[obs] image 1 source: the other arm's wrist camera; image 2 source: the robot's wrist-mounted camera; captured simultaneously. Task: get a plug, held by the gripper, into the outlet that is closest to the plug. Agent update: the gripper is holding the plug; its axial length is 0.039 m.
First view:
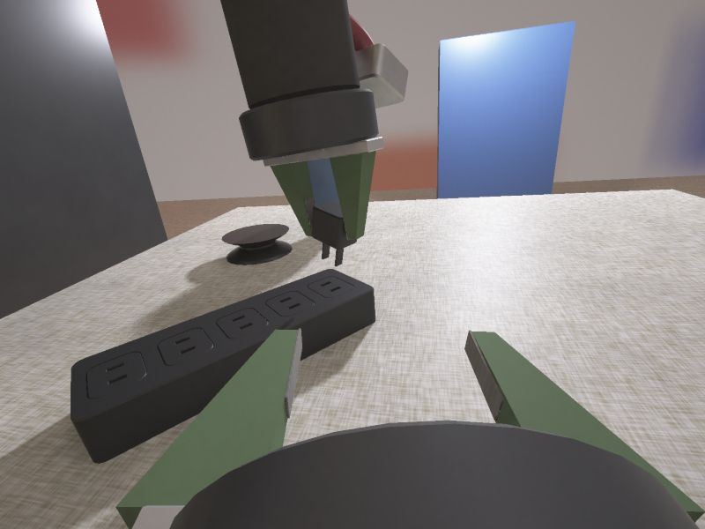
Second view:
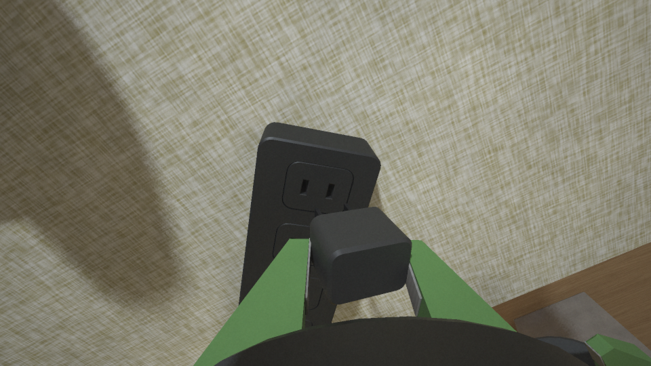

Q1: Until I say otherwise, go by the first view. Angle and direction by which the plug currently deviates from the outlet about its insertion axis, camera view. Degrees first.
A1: 11.6° counterclockwise
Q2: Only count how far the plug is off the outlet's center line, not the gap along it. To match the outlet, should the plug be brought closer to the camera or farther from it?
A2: Farther
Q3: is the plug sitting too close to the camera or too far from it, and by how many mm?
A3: too close to the camera, 3 mm
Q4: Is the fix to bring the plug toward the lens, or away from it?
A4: Away from the lens, 3 mm.
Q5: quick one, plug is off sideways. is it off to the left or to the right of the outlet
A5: to the right
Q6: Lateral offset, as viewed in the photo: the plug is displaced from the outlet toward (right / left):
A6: Right
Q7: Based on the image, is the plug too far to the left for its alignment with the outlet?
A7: No
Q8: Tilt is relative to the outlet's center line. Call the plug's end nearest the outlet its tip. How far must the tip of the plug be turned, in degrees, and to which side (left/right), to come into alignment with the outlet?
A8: 10.3 degrees, right
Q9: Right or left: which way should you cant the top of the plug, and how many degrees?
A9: Left, 10.3 degrees
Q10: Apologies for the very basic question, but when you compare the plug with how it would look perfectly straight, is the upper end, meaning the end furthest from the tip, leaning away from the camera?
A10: No
